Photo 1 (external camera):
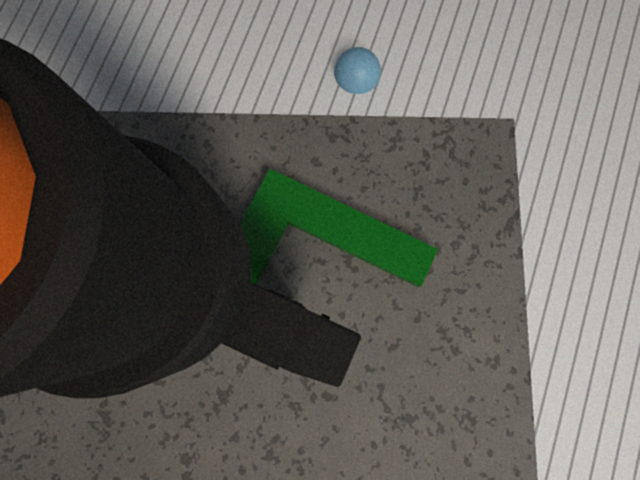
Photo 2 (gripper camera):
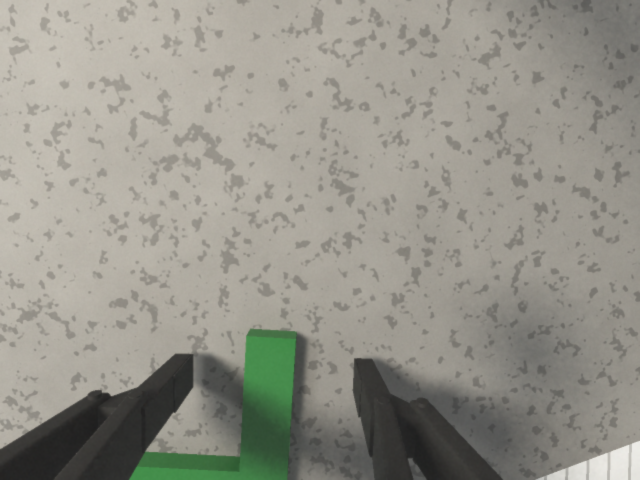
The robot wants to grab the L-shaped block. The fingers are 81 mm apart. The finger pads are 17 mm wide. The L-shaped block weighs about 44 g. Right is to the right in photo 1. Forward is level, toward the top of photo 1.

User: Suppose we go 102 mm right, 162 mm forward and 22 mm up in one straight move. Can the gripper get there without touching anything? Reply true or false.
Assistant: true
